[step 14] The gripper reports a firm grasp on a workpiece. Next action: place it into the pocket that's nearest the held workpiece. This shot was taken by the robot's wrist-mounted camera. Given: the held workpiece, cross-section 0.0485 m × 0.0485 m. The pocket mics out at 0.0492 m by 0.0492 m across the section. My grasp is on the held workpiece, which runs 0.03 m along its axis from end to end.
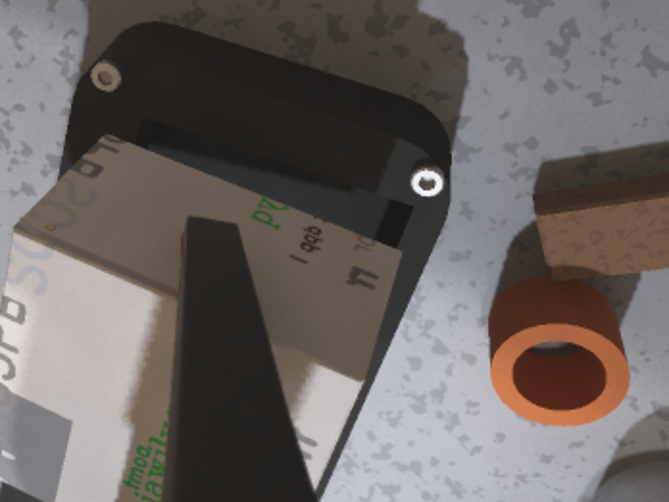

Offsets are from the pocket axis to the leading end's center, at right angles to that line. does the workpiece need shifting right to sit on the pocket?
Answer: yes
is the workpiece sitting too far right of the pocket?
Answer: no
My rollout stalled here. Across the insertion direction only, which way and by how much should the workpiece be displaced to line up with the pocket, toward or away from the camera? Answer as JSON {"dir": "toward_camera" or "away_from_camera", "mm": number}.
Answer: {"dir": "away_from_camera", "mm": 5.7}
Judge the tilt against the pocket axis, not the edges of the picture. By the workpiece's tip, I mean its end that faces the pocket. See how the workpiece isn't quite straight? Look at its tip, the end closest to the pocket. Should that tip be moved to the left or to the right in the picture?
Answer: Left
